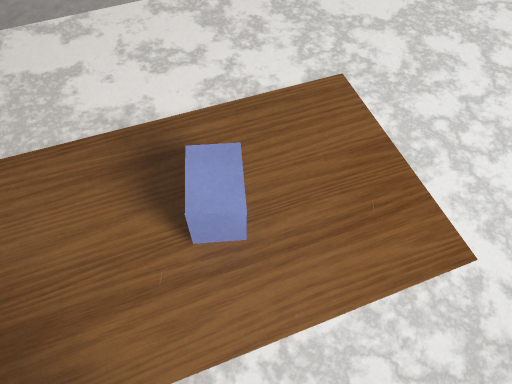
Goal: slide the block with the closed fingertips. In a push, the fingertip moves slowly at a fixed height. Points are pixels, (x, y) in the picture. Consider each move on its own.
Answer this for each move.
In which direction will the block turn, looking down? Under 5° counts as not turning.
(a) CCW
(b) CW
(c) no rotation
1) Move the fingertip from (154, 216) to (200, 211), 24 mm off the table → a
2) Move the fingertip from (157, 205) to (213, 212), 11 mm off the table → a
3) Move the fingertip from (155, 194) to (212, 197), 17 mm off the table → c
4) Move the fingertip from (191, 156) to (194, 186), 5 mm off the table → a
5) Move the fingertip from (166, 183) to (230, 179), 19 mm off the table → b
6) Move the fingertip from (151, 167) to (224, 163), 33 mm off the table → b
